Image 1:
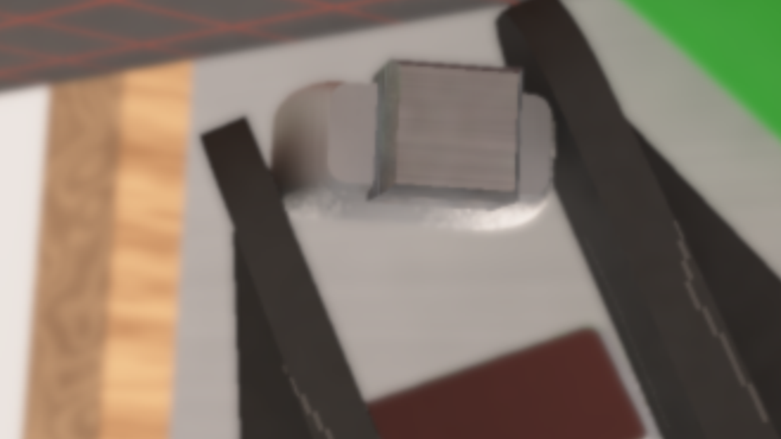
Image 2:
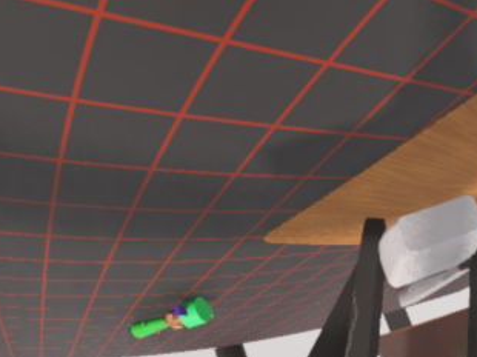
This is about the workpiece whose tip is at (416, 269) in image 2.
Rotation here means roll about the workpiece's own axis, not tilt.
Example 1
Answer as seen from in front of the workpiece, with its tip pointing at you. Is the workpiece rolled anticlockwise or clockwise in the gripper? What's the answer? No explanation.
Clockwise
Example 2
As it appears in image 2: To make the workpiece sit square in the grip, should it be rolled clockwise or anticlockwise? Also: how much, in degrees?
Clockwise, 26°
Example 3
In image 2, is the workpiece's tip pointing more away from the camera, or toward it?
Away
